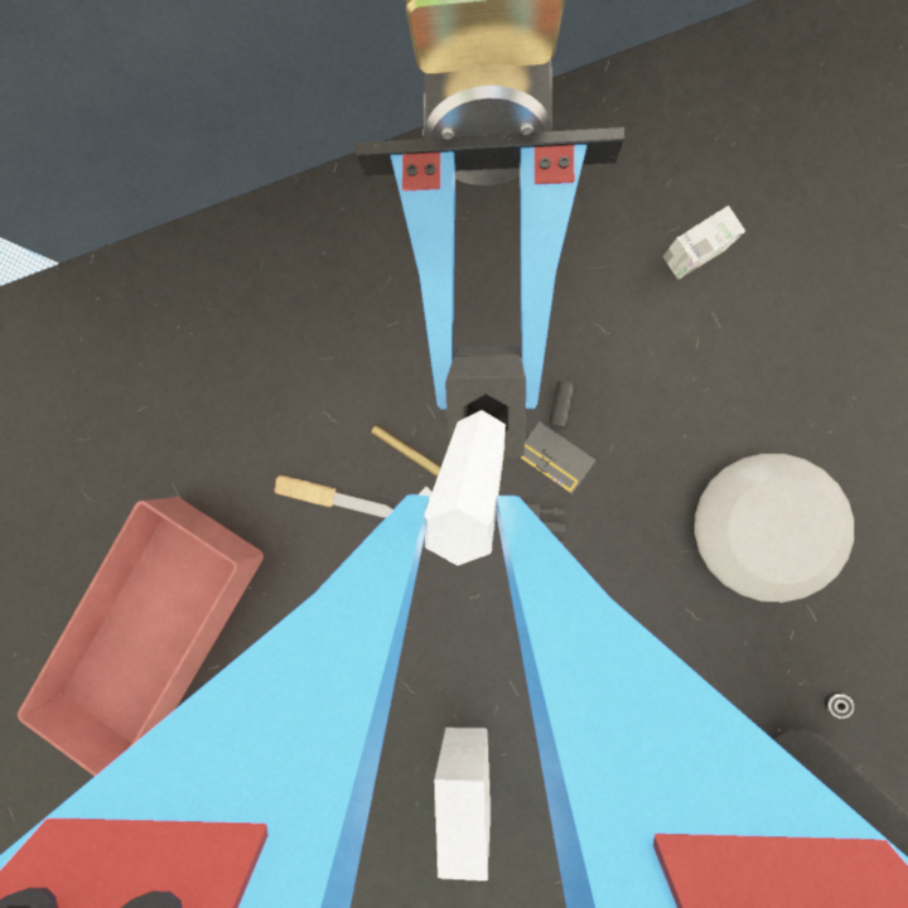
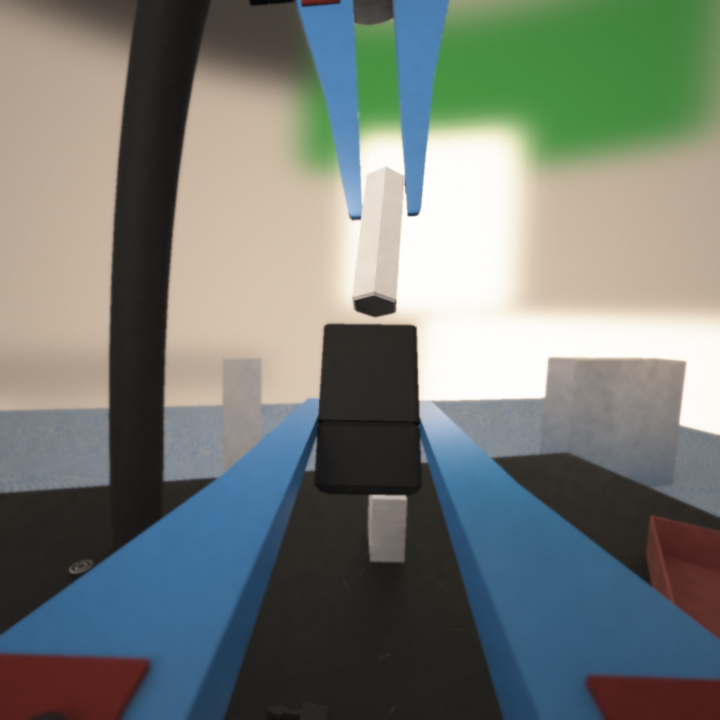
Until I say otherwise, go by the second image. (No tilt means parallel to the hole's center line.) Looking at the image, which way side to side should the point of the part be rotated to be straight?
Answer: Right
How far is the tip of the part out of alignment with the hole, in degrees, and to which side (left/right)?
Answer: 4 degrees, left
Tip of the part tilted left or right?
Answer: Left
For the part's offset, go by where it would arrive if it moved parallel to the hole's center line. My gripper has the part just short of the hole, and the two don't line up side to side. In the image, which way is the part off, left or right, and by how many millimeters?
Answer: Right, 1.4 mm
